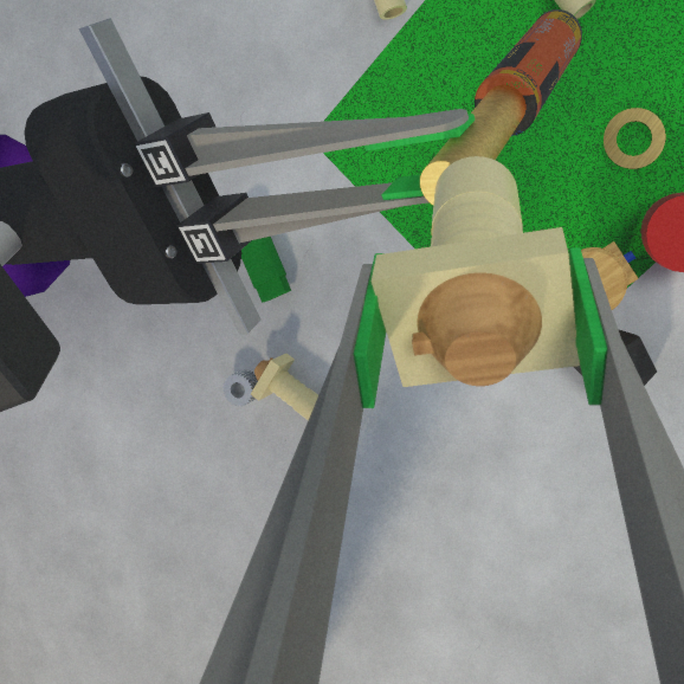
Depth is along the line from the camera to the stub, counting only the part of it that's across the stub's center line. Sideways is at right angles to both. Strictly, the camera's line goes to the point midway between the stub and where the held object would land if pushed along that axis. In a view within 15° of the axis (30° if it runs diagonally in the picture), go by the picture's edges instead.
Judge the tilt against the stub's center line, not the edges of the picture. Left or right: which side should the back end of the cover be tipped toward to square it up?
Left

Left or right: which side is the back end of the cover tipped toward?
Right

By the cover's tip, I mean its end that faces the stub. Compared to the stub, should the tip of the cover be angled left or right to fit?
Right.

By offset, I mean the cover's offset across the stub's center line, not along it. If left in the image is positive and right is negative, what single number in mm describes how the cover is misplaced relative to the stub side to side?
-8 mm

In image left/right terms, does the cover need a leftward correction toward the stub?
Yes

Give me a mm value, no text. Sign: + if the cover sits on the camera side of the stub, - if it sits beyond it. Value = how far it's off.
6

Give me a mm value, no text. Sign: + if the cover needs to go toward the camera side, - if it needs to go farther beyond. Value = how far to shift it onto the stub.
-6

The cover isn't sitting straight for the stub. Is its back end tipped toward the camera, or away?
Toward

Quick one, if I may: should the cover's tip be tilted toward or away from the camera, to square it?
Toward
